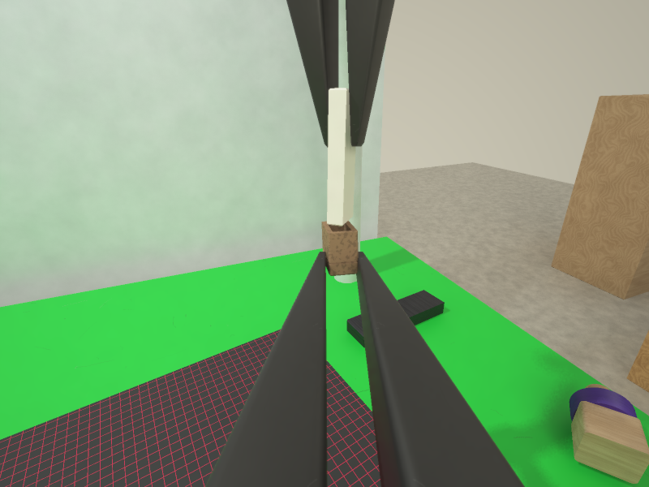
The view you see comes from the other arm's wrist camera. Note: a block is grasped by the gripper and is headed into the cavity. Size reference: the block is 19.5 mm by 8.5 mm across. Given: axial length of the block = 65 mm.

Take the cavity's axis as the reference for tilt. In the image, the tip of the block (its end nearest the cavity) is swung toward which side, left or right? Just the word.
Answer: left
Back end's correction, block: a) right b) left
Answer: b
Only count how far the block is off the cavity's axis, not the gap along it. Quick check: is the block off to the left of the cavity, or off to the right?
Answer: It's off to the right.
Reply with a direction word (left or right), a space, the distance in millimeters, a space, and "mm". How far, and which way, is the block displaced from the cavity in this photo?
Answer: right 1 mm
